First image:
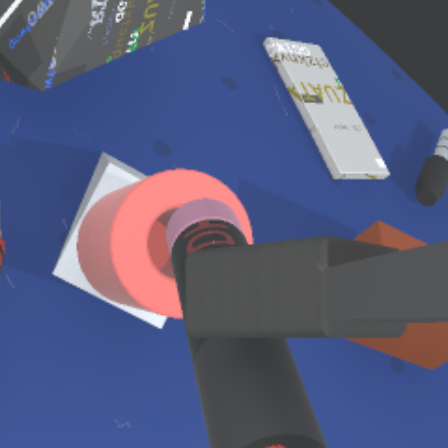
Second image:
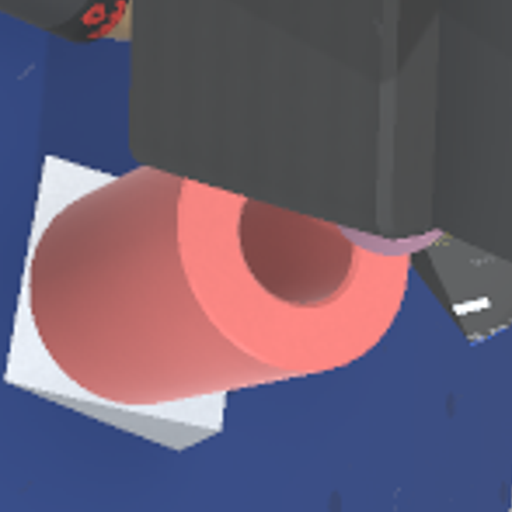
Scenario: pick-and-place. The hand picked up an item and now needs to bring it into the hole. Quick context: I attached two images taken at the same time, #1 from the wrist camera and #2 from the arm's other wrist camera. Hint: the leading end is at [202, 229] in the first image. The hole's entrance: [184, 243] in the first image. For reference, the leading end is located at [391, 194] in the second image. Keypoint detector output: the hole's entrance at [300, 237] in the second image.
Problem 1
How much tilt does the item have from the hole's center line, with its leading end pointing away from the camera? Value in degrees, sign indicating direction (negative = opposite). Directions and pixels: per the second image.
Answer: 28

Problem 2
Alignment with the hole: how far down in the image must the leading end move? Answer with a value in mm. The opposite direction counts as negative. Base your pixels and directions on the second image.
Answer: 0.9

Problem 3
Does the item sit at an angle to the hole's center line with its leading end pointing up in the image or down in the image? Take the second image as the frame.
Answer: Down
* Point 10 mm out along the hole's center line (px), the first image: [200, 242]
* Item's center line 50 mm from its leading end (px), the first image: [257, 413]
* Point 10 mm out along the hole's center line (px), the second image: [354, 217]
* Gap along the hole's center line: 14.0 mm
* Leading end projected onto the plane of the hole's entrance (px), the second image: [314, 223]
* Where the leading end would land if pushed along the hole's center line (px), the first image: [179, 232]
